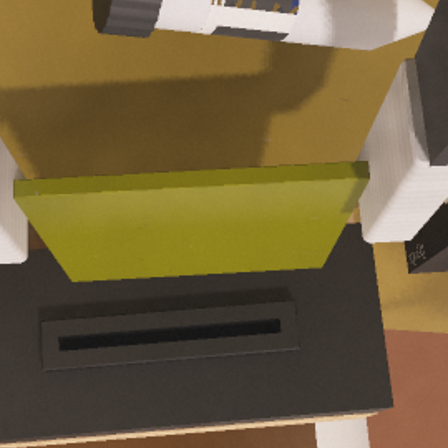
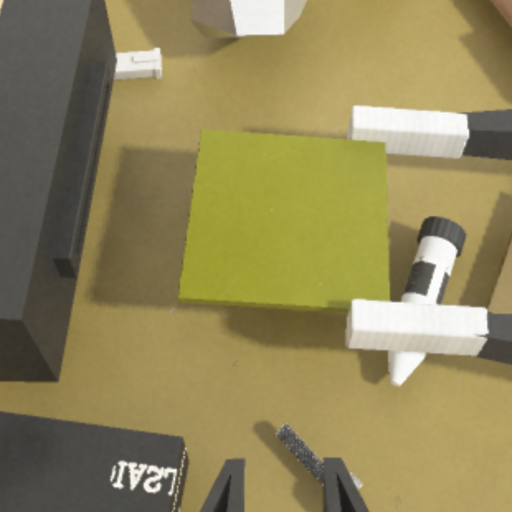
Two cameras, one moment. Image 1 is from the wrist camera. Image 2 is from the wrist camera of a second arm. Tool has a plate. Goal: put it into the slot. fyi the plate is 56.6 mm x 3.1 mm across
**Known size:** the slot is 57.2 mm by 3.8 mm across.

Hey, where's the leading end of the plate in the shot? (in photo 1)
[197, 268]

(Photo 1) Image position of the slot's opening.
[169, 334]

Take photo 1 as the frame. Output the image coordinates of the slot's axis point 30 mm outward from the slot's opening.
[159, 315]

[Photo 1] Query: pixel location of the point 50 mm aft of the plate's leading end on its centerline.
[193, 198]

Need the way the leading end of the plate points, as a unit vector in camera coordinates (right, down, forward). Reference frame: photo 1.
[-0.01, 0.28, 0.96]

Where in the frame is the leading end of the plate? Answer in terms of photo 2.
[190, 209]

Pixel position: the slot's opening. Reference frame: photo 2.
[93, 163]

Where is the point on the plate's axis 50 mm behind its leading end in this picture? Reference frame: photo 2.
[354, 220]

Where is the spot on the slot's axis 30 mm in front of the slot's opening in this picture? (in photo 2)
[194, 166]

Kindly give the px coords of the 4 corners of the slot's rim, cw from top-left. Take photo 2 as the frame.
[107, 81], [109, 88], [78, 255], [76, 250]

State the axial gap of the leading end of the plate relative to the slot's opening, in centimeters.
2.89 cm

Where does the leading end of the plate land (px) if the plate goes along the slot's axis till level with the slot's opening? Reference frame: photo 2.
[93, 207]

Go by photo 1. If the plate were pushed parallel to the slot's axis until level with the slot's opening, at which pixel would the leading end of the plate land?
[202, 292]

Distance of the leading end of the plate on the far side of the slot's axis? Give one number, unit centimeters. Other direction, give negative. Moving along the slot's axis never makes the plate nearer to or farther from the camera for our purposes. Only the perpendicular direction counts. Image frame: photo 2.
0.48

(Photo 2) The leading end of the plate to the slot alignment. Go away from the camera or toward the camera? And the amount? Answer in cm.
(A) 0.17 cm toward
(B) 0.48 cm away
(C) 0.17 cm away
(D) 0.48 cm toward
D

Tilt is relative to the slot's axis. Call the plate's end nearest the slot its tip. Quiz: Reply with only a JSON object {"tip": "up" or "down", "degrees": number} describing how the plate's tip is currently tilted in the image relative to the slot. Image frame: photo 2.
{"tip": "up", "degrees": 2.1}

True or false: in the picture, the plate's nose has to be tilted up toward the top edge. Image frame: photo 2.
False

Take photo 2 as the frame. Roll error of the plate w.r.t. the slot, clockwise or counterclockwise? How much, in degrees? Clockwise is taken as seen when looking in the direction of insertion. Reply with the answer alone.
Clockwise, 1.1°
